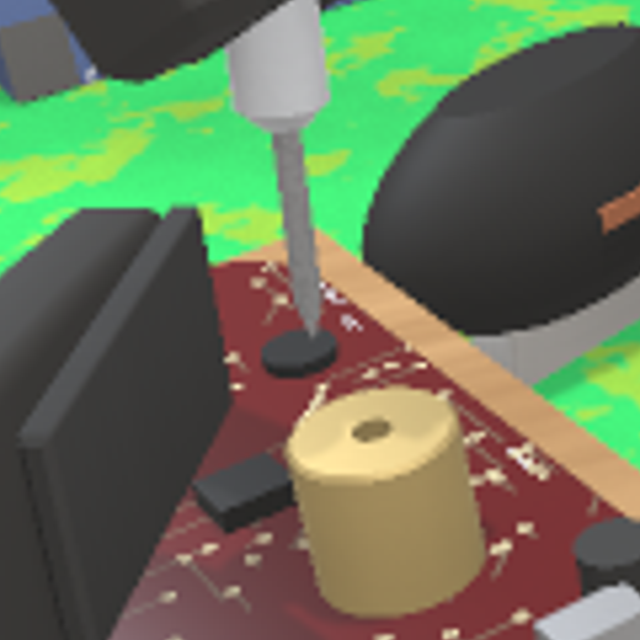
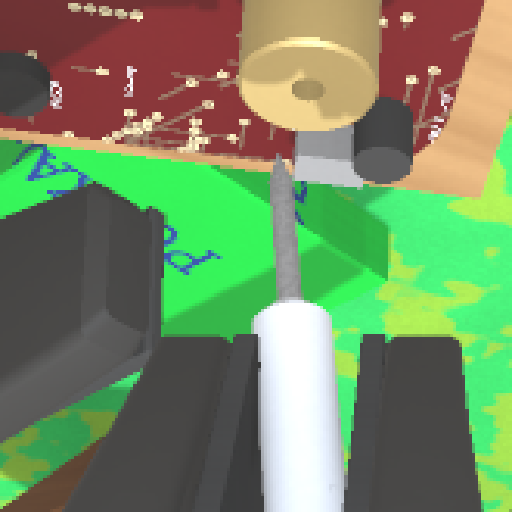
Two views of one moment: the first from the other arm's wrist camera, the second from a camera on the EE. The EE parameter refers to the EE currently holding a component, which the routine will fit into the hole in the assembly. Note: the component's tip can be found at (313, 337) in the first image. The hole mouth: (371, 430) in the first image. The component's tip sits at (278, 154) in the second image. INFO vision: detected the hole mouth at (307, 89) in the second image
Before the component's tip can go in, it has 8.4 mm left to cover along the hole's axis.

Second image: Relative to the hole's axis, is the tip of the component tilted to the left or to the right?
Left
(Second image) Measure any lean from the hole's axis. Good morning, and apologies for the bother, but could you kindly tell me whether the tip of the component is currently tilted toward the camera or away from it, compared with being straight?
Away
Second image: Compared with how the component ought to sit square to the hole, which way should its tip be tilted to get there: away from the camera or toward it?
Toward it
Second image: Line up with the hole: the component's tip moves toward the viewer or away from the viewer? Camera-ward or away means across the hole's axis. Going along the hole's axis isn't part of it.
Away
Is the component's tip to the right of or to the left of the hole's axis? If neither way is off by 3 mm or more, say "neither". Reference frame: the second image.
neither
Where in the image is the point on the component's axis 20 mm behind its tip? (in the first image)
(277, 67)
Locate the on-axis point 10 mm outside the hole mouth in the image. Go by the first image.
(345, 311)
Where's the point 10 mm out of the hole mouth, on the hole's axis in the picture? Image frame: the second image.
(302, 181)
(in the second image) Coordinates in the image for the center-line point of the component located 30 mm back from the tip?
(302, 459)
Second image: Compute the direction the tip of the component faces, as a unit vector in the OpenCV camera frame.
[-0.11, -0.84, 0.53]
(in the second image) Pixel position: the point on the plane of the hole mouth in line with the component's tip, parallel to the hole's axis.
(283, 78)
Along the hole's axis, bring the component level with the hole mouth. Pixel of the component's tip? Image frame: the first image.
(336, 436)
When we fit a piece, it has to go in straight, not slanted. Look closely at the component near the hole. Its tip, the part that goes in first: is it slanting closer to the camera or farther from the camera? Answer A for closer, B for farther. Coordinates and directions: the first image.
A
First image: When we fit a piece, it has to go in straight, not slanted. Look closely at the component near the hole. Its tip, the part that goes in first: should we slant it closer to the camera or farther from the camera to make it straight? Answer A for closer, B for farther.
B
